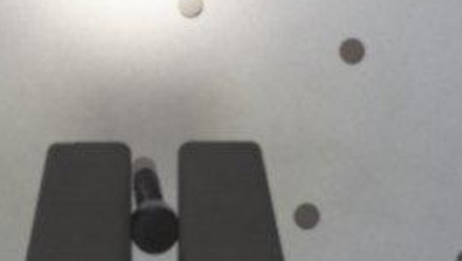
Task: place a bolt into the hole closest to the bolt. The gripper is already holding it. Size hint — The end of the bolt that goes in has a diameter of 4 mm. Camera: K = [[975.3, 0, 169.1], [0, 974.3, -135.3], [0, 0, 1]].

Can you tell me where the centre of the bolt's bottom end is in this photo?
(145, 180)
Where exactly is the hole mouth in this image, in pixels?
(143, 170)
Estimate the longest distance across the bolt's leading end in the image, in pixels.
26 px
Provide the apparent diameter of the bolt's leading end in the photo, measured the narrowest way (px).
25 px
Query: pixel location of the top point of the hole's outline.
(143, 156)
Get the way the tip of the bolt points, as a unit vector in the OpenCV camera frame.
[-0.08, 0.05, 1.00]
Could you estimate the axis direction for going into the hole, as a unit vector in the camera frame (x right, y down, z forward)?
[-0.04, 0.05, 1.00]
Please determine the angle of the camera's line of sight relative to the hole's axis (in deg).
14°
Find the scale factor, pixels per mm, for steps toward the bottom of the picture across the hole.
6.2
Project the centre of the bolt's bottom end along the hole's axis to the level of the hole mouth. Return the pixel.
(144, 157)
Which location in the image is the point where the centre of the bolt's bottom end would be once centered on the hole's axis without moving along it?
(144, 194)
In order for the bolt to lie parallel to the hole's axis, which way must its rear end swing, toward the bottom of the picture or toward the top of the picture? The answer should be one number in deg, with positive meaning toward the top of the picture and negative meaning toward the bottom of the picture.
0
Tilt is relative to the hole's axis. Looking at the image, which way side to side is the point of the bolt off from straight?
Left
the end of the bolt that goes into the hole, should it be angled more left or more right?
right
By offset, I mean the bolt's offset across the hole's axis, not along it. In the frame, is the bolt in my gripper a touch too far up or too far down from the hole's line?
up
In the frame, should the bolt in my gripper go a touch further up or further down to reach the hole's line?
down
